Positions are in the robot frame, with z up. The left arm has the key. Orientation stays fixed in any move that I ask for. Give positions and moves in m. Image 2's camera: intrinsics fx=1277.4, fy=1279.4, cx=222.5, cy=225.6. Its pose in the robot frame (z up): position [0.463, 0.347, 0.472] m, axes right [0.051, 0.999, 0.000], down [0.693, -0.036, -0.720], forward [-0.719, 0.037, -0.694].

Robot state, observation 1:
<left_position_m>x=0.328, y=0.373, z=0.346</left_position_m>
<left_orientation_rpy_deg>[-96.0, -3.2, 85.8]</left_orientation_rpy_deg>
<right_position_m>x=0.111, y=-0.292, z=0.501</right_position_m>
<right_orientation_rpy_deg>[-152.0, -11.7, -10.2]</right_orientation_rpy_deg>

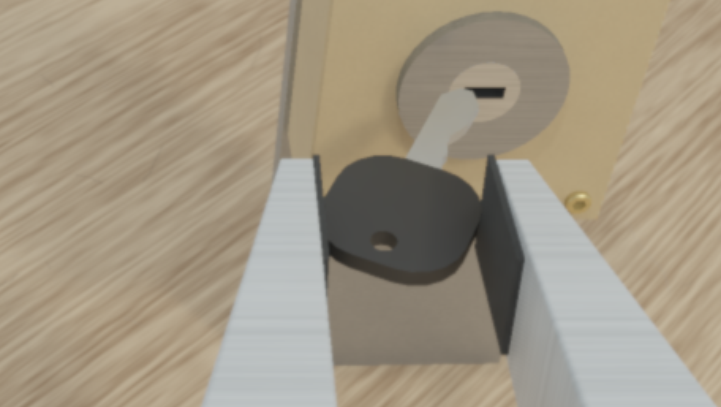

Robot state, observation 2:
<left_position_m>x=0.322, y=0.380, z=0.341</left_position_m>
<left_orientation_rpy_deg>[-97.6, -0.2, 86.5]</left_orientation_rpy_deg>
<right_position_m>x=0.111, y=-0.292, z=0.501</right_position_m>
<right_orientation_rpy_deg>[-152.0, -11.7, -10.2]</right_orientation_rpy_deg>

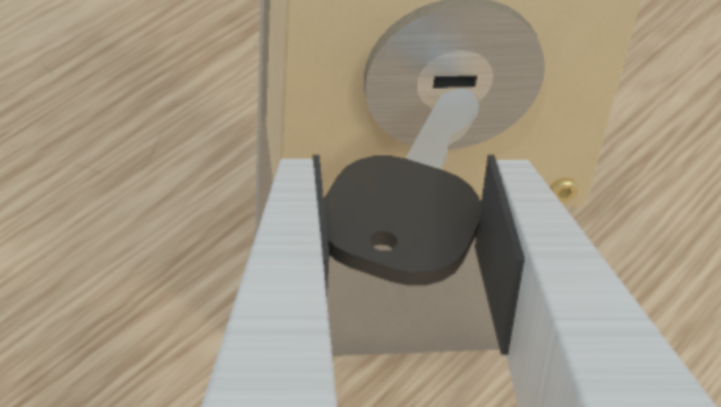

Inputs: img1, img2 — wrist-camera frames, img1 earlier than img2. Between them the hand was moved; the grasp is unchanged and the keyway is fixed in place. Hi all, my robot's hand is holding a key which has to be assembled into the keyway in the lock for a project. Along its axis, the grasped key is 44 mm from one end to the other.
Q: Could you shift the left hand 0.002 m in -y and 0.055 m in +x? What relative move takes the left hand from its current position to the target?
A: x=0.055, y=-0.002, z=0.000
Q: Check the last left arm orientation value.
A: [-97.6, -0.2, 86.5]
